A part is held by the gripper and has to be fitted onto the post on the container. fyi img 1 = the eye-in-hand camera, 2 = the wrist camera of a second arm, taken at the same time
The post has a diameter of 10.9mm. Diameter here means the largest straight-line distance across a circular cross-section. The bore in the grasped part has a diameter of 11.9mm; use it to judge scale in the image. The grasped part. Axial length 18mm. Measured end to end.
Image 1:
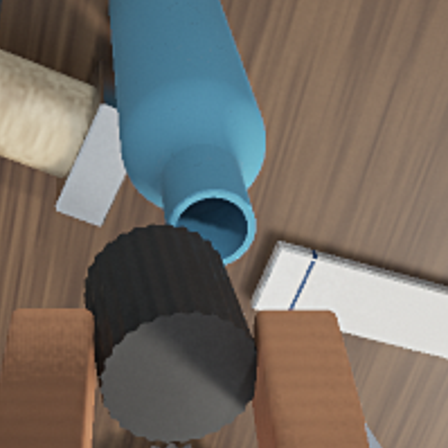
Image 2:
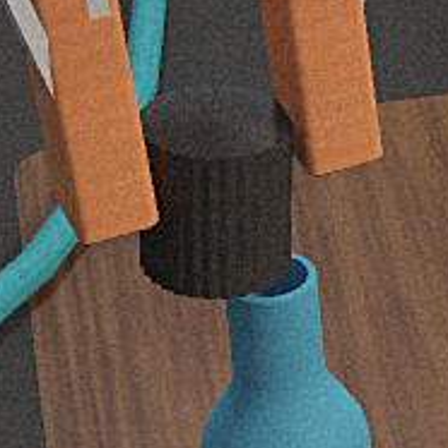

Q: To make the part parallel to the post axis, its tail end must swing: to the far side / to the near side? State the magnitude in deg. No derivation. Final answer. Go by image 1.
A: Near side, 1 degree
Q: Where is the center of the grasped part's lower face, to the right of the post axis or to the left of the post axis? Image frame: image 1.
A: Left
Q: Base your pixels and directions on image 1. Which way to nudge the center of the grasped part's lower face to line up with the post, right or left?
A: Right
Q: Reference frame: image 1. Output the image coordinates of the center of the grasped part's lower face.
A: (155, 286)
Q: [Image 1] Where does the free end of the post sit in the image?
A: (211, 230)
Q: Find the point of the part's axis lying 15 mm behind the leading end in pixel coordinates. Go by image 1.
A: (176, 361)
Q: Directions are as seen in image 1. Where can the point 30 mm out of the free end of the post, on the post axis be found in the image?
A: (243, 376)
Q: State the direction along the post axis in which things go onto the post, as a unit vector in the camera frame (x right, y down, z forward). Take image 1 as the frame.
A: [-0.05, -0.55, 0.83]
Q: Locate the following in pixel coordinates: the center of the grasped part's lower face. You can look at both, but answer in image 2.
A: (215, 258)
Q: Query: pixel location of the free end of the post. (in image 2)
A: (269, 275)
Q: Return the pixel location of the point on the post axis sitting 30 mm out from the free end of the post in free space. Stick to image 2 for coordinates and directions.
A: (248, 55)
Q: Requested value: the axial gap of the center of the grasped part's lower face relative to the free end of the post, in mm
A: 6.8 mm
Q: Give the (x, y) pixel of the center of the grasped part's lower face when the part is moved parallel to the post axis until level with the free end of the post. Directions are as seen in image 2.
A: (220, 307)
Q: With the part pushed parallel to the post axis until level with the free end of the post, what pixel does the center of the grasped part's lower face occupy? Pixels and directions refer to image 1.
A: (152, 257)
